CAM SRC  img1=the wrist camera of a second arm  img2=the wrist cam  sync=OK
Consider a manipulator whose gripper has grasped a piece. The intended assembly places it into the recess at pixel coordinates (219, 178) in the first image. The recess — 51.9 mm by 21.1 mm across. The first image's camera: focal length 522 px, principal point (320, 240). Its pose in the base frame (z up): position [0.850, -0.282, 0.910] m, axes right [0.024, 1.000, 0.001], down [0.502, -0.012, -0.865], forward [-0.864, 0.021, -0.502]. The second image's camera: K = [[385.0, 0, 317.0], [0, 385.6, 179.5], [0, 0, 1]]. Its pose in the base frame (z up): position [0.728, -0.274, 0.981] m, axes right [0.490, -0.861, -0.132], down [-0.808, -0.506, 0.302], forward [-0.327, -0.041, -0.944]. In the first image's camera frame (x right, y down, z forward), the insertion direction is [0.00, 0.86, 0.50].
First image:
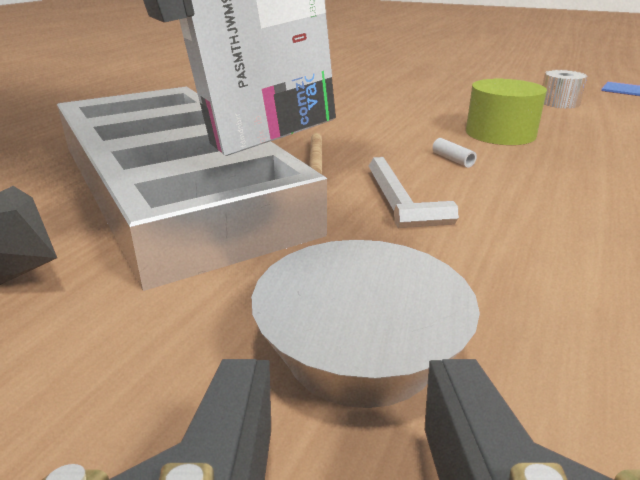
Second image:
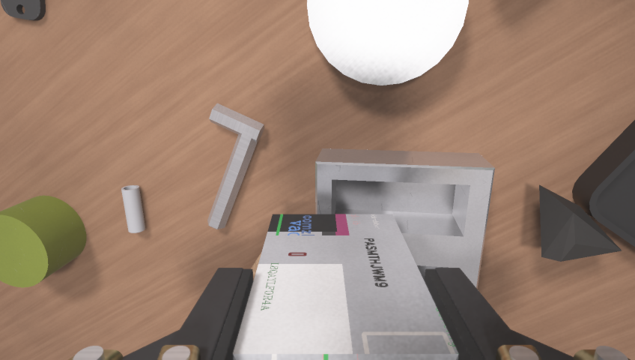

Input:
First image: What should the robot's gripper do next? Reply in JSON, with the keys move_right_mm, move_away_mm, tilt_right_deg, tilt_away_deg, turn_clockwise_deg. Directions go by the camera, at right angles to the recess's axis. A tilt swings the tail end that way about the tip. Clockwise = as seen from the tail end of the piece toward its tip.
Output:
{"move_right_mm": -20.4, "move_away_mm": -15.1, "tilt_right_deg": 7, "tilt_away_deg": 3, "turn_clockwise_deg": 0}
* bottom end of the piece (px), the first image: (274, 132)
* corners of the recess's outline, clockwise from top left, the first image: (133, 183), (273, 154), (300, 173), (151, 208)
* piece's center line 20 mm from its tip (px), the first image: (264, 77)
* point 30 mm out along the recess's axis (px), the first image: (209, 89)
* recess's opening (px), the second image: (397, 208)
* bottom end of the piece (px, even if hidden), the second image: (332, 229)
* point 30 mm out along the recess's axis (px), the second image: (403, 243)
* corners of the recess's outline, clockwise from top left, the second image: (331, 179), (470, 185), (463, 236), (331, 229)
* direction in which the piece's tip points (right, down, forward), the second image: [0.00, -0.31, 0.95]
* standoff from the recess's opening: 10.1 mm
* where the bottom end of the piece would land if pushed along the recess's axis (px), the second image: (334, 219)
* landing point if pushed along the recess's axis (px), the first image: (275, 159)

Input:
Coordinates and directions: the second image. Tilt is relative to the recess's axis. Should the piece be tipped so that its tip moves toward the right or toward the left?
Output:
Its tip should move toward the right.

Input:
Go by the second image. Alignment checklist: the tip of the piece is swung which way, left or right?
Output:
left
